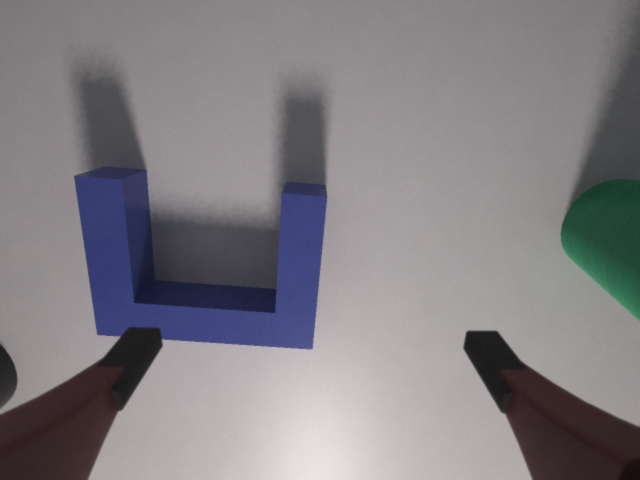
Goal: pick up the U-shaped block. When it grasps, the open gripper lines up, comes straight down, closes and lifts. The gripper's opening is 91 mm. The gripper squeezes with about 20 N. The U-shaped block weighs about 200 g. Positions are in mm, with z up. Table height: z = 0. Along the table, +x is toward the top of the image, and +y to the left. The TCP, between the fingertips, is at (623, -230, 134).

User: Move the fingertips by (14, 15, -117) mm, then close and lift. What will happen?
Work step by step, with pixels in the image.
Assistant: Open fingertips: (211, 197) and (366, 199)
Their height above the table: 16 mm
Way in: clear.
The fingers overlap it by 14 mm from their tips.
Width at the pads: 25 mm
Once gripped, the pads press on it head-on.
Weight: about 200 g
Center of mass: (211, 276), 79 mm horizontally from the middle of where it's gripped
The pads can hold that.
Answer: It's held firmly, and lifts cleanly.

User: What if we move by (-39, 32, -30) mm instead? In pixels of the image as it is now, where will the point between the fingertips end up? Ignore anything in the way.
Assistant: (237, 374)
